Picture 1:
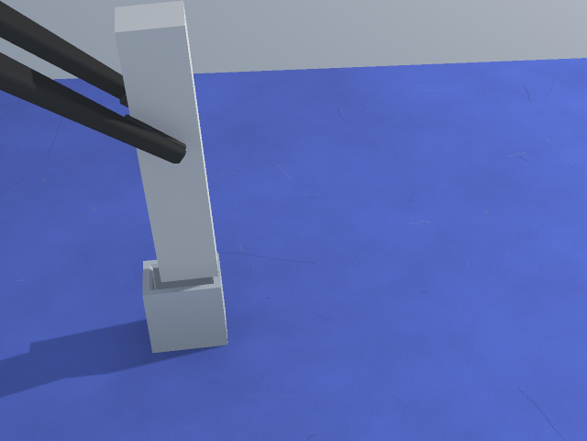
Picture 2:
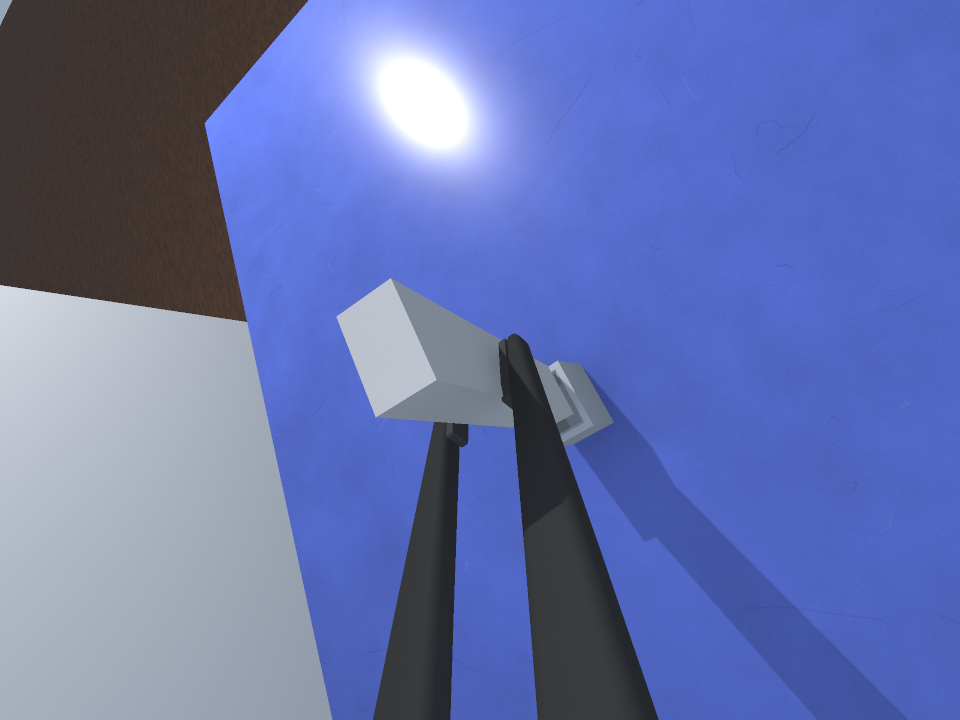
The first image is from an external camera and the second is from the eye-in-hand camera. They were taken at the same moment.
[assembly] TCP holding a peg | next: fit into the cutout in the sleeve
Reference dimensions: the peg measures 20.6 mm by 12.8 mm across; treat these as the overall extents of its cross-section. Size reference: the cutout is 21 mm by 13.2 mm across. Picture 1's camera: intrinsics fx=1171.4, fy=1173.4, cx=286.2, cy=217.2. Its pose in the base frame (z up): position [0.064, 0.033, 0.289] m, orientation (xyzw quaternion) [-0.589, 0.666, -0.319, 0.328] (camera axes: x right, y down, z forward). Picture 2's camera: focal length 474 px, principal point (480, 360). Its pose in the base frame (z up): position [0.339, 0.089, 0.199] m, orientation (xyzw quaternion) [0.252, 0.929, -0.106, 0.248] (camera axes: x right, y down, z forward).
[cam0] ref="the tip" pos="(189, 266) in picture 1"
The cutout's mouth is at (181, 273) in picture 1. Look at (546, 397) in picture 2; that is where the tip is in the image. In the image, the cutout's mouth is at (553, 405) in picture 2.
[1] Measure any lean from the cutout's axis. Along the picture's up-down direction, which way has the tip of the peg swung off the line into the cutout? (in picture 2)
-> Downward
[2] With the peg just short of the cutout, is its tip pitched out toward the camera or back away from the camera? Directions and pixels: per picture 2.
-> Back away from the camera
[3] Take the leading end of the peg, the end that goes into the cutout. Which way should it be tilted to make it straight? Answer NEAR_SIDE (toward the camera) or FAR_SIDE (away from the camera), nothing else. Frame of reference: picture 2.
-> NEAR_SIDE
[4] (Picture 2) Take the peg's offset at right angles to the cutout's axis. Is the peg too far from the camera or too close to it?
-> Too far from the camera, by 1.6 mm.
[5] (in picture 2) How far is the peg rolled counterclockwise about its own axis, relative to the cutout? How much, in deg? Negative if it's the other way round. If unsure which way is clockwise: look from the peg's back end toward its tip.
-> 0
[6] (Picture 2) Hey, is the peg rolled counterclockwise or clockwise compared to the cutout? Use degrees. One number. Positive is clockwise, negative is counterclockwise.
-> 0
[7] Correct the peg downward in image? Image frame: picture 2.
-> Yes
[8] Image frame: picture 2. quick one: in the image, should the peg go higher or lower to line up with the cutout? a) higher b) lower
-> b
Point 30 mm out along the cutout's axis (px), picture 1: (171, 206)
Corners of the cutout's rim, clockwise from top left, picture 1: (152, 265), (209, 259), (210, 282), (152, 288)
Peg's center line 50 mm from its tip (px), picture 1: (172, 163)
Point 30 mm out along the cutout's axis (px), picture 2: (518, 406)
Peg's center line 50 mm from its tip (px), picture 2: (501, 383)
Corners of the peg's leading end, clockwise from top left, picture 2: (519, 382), (548, 366), (573, 413), (544, 429)
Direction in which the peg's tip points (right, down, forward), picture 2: [0.38, 0.15, 0.91]
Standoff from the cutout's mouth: 3.1 mm
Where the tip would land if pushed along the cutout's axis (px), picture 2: (549, 397)
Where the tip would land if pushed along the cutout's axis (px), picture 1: (190, 272)
